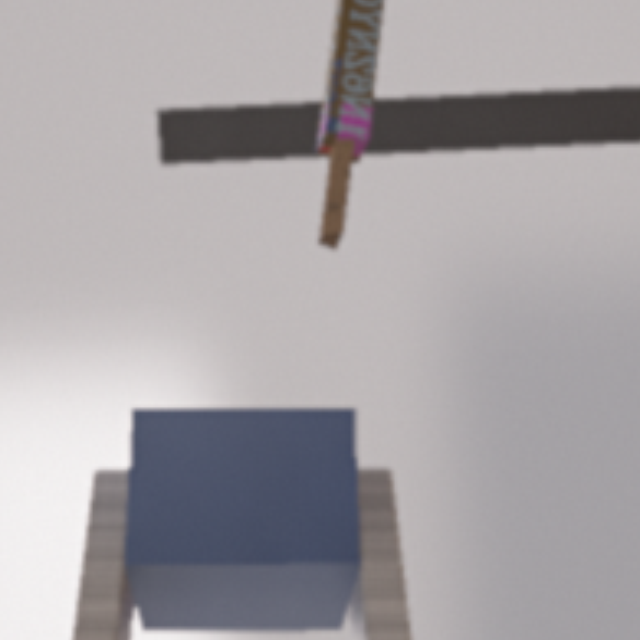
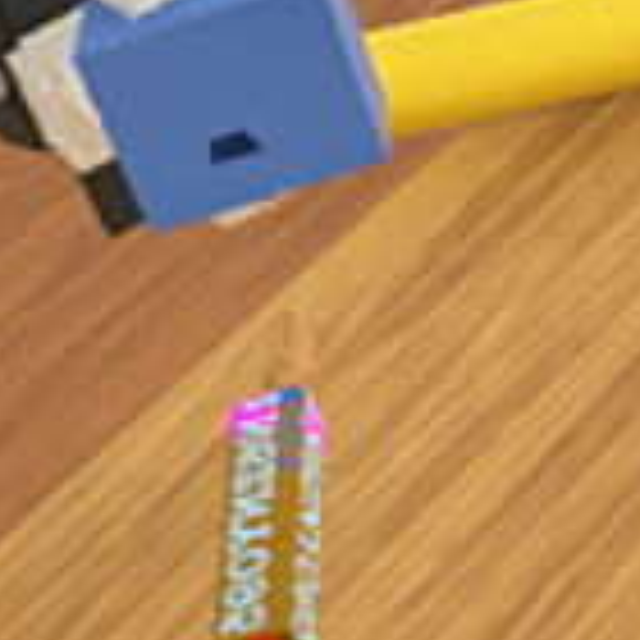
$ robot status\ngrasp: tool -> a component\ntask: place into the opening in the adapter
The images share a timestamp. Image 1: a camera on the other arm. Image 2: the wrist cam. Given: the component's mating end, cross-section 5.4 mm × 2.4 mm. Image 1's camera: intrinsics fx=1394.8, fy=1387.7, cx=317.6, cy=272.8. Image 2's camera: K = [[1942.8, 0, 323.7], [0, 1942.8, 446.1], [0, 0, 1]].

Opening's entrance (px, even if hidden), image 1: [280, 450]
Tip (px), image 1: [330, 240]
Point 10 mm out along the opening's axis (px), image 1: [279, 365]
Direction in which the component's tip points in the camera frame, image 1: [-0.11, 0.91, -0.40]
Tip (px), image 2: [285, 323]
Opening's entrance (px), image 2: [232, 146]
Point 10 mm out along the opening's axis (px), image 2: [228, 191]
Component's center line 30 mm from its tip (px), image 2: [270, 551]
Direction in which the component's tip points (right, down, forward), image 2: [0.03, -0.70, 0.72]
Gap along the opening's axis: 28.4 mm
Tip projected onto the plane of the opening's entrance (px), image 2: [290, 183]
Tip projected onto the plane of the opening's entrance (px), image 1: [335, 463]
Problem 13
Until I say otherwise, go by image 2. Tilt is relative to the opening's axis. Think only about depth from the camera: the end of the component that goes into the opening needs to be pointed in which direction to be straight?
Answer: Away from the camera
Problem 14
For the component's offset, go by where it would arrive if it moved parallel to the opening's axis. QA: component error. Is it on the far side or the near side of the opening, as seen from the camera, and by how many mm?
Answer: Far side, 4.0 mm
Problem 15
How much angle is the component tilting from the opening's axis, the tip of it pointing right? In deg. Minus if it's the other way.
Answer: 0.9
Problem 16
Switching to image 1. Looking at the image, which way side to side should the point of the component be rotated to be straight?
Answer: Right
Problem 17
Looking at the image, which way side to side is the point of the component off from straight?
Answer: Left
